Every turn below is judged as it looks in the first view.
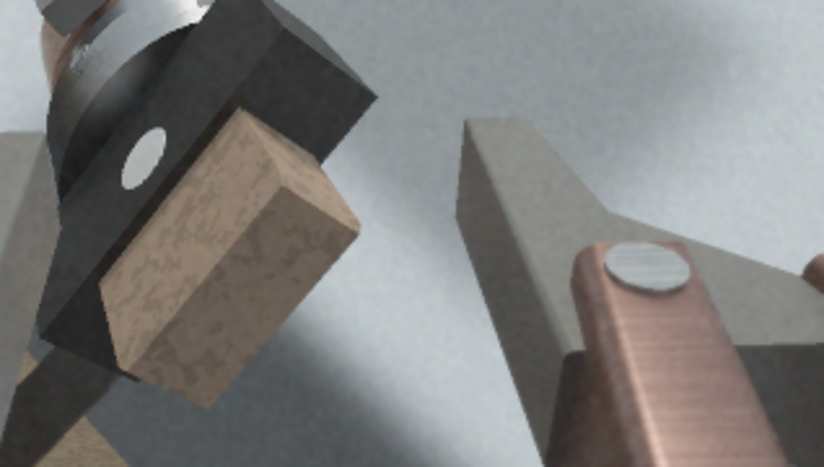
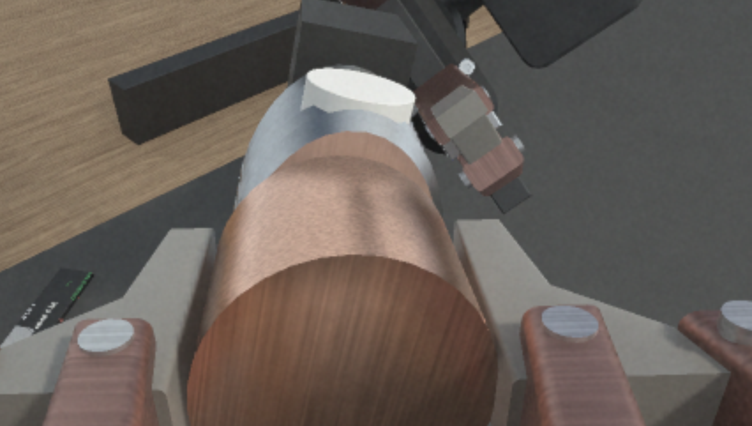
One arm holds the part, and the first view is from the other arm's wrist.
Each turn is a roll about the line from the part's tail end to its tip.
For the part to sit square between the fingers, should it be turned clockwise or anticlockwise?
clockwise
